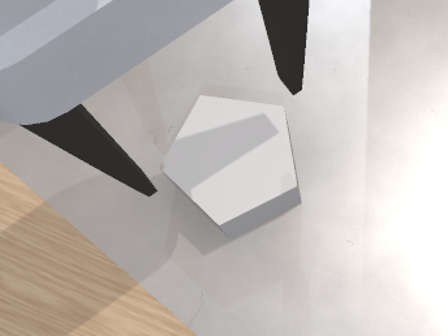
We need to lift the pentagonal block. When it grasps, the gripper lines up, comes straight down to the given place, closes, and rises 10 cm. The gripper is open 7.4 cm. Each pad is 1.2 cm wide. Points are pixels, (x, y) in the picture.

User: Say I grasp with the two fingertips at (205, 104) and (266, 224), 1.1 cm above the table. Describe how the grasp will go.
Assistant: It's held firmly, and lifts cleanly.
